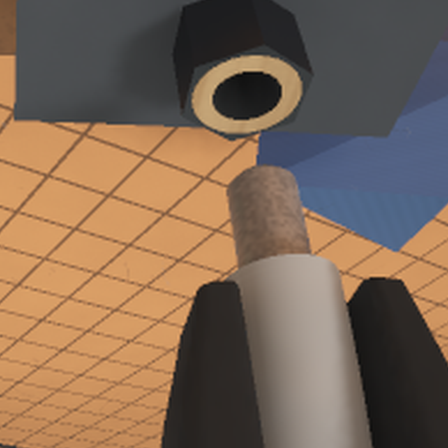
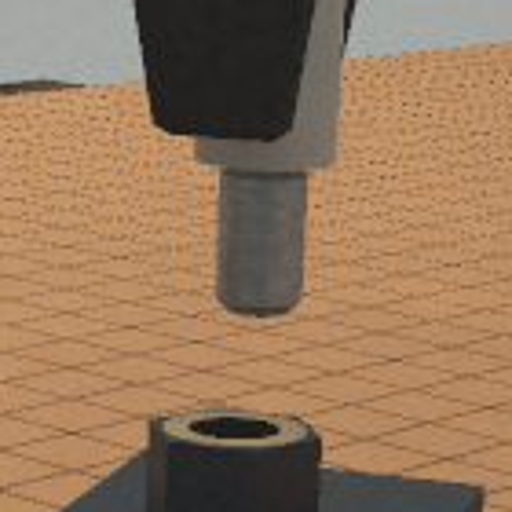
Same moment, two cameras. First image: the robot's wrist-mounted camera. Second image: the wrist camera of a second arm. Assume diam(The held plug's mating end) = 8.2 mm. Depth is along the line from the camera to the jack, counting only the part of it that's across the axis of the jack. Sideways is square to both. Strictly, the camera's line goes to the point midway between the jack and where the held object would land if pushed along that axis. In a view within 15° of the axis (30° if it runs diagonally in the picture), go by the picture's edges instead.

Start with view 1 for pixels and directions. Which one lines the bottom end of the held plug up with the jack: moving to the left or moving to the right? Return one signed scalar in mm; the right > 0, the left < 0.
0.7

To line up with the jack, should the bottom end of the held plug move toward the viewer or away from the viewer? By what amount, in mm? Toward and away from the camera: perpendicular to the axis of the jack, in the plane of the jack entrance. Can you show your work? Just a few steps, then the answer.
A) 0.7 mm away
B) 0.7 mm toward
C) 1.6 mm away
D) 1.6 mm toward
View 1: tip at (259,179), jack at (247,96)
View 2: tip at (257,311), jack at (234,428)
Let g be the gap along the axis, d the offset away from view 1's camera, and s the offset to the right in view 1
s ≈ -0.7 mm
In view 1 it looks 9.6 mm out along the axis: 0.75 g + 0.67 d = 9.6
In view 2 it looks 1.7 mm across the axis (right is positive): 0.99 d - 0.12 s = 1.7
Solving: g = 11.3 mm, d = 1.6 mm
So: D

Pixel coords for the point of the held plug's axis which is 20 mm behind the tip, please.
(287,338)

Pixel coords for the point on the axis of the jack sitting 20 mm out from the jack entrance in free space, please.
(276,234)

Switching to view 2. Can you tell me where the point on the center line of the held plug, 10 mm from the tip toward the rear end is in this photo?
(262,203)

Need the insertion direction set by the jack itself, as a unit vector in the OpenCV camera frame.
[-0.03, 0.94, 0.35]

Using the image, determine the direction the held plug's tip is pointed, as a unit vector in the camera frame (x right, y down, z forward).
[-0.03, 0.94, 0.35]

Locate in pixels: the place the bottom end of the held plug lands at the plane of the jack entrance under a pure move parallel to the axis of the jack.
(252,430)

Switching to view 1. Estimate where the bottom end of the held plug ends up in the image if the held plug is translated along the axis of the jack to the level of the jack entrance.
(244,105)

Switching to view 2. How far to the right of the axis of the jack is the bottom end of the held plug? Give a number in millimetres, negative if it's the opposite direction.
1.7
